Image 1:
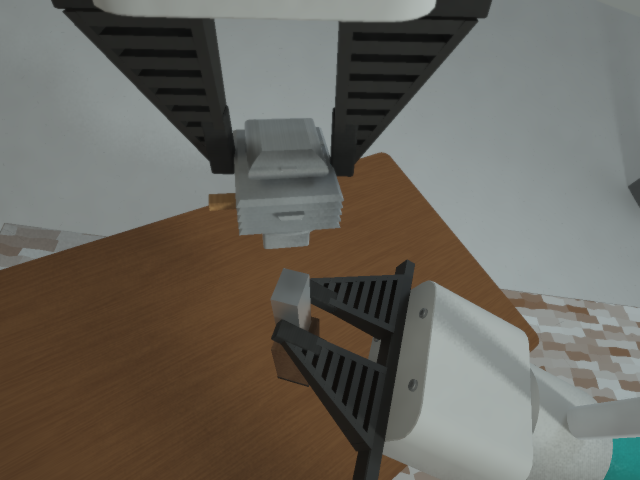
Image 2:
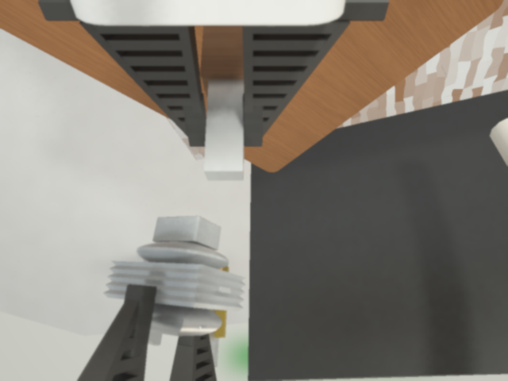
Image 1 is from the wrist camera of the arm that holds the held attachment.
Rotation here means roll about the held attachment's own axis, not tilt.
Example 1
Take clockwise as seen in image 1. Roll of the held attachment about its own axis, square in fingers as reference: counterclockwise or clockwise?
counterclockwise
